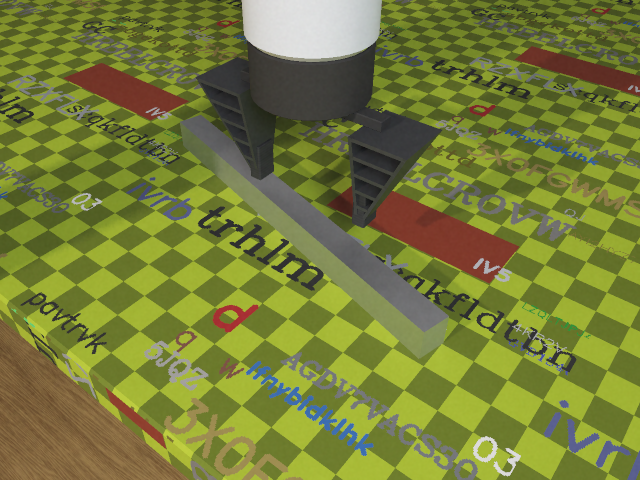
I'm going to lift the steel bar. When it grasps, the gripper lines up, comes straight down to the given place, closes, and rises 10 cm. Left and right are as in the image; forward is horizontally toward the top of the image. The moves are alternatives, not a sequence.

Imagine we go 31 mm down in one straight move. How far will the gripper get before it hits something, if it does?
About 12 mm

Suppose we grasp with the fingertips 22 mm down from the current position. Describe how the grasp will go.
A finger hits the steel bar on the way in.

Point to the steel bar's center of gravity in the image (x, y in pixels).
[289, 213]

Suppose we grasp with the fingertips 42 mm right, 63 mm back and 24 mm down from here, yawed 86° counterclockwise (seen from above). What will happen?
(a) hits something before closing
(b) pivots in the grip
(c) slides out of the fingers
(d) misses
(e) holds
b

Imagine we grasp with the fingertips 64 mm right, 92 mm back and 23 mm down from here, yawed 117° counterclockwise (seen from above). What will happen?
It slips out as the fingers close.

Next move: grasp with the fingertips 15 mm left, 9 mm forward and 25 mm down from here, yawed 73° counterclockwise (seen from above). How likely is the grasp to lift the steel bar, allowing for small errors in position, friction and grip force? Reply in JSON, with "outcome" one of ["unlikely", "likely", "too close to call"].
{"outcome": "likely"}

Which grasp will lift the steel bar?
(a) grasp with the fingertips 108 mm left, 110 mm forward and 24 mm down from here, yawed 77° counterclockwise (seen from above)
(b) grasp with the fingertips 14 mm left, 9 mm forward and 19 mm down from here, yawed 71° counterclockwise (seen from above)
(b)

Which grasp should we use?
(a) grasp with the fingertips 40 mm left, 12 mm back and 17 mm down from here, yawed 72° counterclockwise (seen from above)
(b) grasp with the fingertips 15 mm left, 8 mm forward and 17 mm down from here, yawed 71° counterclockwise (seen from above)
(b)

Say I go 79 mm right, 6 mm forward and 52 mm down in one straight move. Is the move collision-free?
No

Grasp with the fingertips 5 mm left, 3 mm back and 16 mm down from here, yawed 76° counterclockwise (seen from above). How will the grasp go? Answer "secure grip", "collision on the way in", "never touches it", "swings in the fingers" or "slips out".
secure grip

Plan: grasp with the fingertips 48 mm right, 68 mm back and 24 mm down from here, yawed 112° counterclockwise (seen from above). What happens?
It swings in the fingers, since they grip too far from its center of mass.

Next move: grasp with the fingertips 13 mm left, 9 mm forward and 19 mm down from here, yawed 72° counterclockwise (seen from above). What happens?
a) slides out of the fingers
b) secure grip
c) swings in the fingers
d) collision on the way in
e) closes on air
b
